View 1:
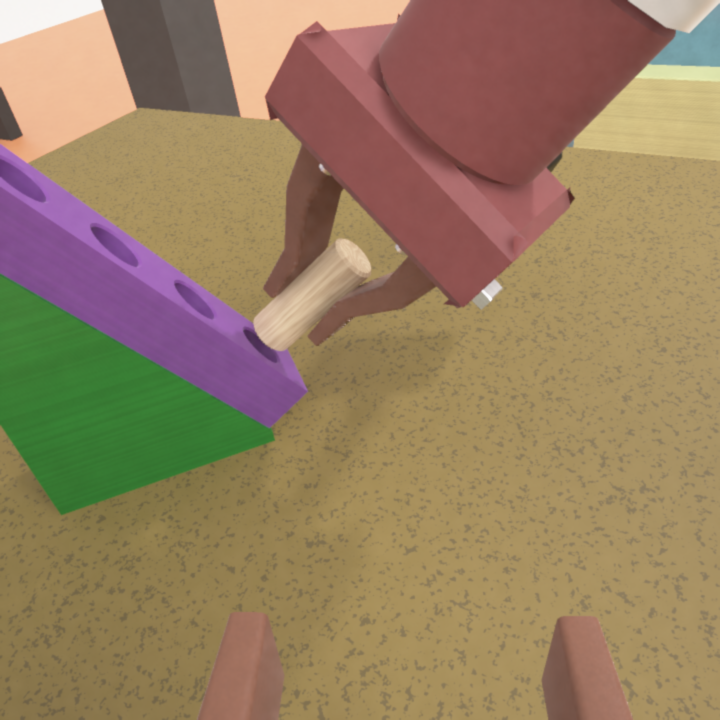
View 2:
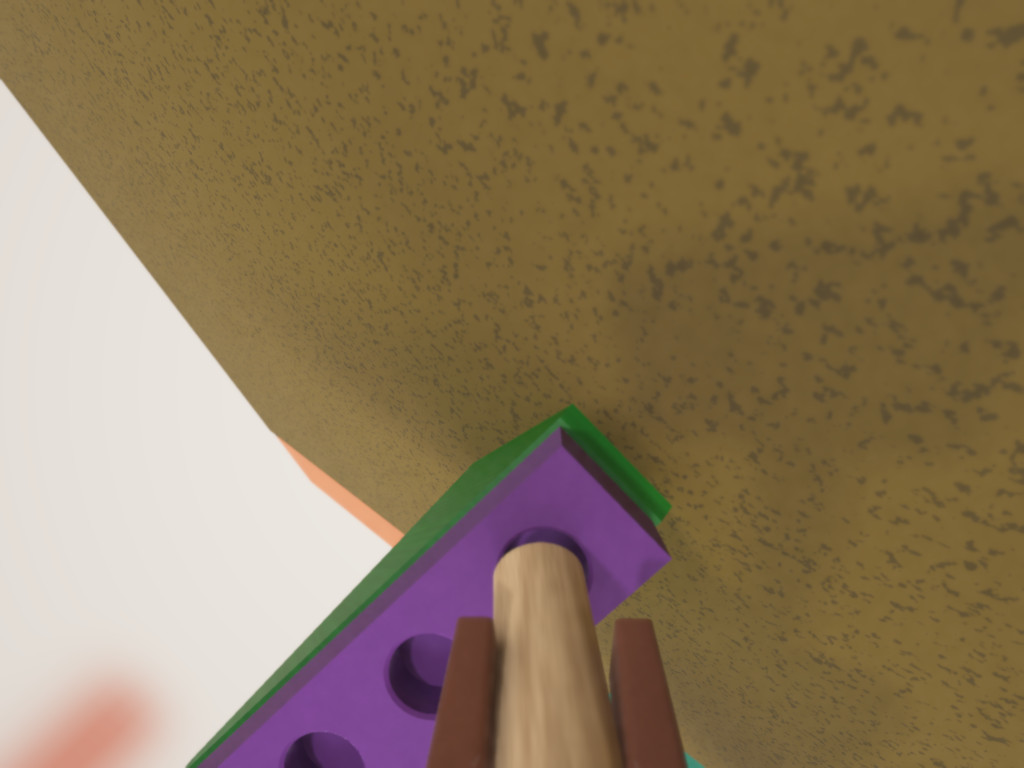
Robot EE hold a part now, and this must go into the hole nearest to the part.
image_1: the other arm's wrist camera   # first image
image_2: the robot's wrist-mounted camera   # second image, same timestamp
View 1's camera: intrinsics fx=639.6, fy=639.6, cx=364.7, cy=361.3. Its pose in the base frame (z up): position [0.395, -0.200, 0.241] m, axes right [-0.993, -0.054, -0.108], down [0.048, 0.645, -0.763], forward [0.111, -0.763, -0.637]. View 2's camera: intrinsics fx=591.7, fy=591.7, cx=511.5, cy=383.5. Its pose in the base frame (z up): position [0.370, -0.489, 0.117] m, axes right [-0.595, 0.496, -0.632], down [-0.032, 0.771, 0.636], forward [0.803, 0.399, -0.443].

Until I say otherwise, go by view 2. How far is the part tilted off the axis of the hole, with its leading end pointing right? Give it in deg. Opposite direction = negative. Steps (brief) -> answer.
Leading end at (538, 574)
30 mm back along its center line: (552, 707)
If it were straight, that would be at (534, 657)
The difference has a component of 20.1 px right
At about 6.38 px/mm, that's 20.1 / 6.38 = 3.2 mm
Its tail end leans asin(3.2 / 30) = 6° that way, so its leading end points left
Answer: -6
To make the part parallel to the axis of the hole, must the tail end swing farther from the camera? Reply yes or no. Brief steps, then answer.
Leading end at (538, 574)
30 mm back along its center line: (552, 707)
If it were straight, that would be at (534, 657)
The difference has a component of 54.6 px farther from the camera
At about 5.97 px/mm, that's 54.6 / 5.97 = 9.1 mm
Its tail end leans asin(9.1 / 30) = 18° that way, so its leading end points closer to the camera
Answer: No
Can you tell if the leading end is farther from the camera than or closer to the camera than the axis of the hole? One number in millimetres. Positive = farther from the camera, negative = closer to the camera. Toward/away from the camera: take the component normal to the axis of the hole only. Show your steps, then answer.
View 2: leading end at (538, 574), hole at (544, 573)
View 1: leading end at (269, 334), hole at (261, 344)
Let g be the gap along the axis, d the offset away from view 2's camera, and s the offset to the right in view 2
s ≈ -1.3 mm
In view 2 it looks 0.3 mm out along the axis: 0.41 g + 0.91 d + 0.01 s = 0.3
In view 1 it looks 5.6 mm out along the axis: 0.96 g - 0.26 d - 0.06 s = 5.6
Solving: g = 5.2 mm, d = -2.0 mm
Answer: -2.0
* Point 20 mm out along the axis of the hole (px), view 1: (295, 311)
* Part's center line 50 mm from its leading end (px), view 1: (352, 259)
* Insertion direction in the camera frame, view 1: [-0.72, 0.68, 0.17]
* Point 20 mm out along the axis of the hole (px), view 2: (543, 620)
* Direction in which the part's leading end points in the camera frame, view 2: [-0.04, -0.41, 0.91]
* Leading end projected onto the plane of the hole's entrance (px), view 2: (538, 564)
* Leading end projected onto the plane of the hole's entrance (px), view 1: (261, 342)
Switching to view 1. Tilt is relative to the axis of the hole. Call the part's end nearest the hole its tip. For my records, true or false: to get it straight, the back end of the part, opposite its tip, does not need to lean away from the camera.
False
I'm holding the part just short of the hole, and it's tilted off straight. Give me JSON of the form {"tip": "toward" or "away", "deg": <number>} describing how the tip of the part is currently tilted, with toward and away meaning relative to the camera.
{"tip": "away", "deg": 19}
